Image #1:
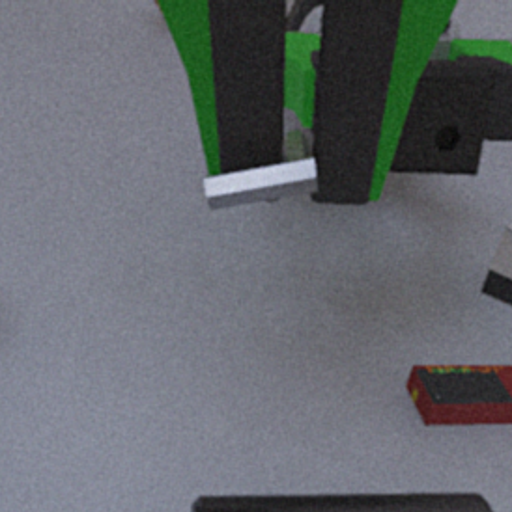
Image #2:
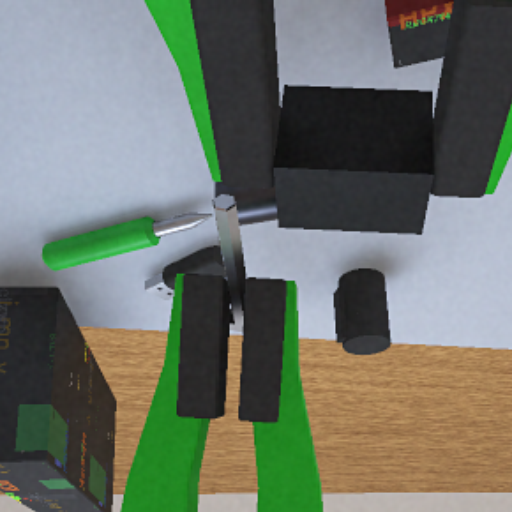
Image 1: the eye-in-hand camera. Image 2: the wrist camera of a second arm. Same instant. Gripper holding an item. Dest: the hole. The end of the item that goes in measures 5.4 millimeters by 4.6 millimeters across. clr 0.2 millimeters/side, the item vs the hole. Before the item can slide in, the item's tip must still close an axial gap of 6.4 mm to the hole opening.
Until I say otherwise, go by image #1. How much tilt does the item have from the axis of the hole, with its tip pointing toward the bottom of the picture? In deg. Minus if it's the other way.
3
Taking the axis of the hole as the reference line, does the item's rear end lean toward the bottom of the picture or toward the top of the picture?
up
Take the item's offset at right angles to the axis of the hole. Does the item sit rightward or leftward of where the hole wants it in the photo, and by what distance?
Leftward, 31.8 mm
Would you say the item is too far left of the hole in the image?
Yes
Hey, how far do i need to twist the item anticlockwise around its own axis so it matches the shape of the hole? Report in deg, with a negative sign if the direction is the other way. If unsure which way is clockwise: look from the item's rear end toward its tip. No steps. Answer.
-12
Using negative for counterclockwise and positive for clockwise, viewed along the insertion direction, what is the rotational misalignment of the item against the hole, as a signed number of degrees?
-12°
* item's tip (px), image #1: [295, 142]
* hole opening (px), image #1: [447, 138]
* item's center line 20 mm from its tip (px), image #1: [296, 157]
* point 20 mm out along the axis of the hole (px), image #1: [467, 158]
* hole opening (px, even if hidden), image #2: [379, 187]
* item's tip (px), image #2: [223, 201]
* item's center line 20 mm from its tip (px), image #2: [234, 268]
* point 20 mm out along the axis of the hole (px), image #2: [372, 255]
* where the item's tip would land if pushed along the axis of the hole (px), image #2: [219, 177]
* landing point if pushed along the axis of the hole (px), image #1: [295, 136]
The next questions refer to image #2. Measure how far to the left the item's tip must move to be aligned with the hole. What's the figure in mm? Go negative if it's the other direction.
-31.6
